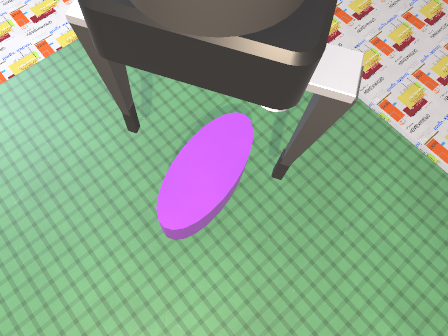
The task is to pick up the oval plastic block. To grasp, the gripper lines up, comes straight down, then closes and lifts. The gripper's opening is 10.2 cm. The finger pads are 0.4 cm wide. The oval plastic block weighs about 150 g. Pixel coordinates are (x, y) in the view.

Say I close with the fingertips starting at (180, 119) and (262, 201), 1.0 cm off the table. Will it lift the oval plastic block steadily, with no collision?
Yes
